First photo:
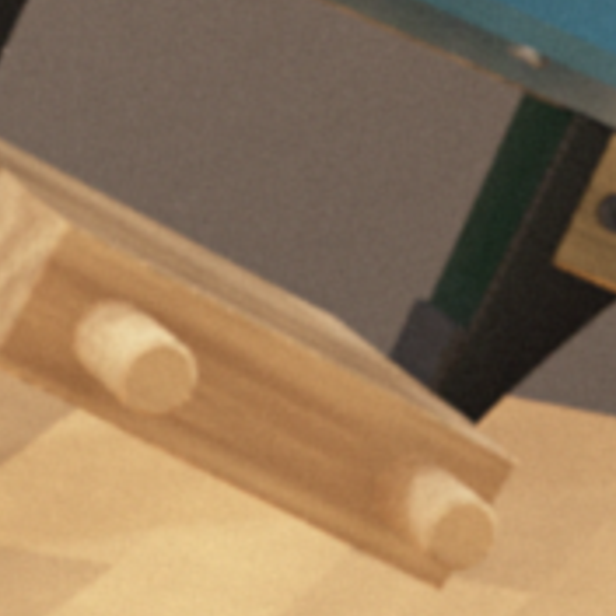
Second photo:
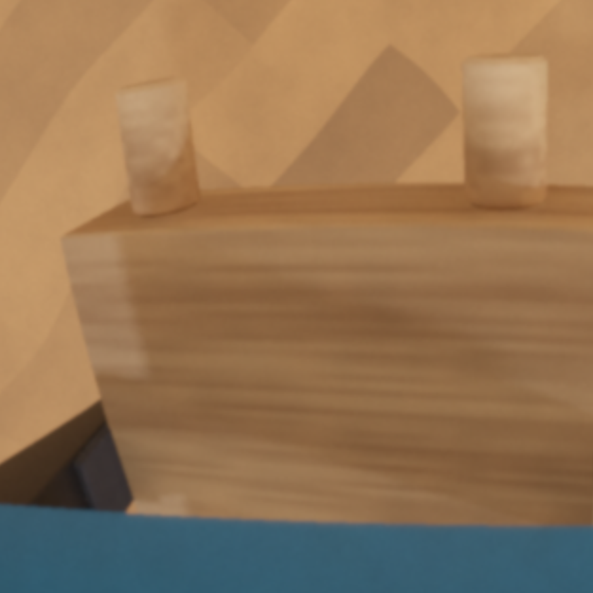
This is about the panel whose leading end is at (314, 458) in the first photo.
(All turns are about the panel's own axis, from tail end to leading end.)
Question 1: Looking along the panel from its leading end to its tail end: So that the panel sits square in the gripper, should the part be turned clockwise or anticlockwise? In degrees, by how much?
5.5° anticlockwise
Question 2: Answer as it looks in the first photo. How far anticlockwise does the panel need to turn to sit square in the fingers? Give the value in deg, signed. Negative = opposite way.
5.5
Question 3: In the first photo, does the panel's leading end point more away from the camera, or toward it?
Toward
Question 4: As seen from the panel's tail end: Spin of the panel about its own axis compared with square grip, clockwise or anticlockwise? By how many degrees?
5.5° anticlockwise
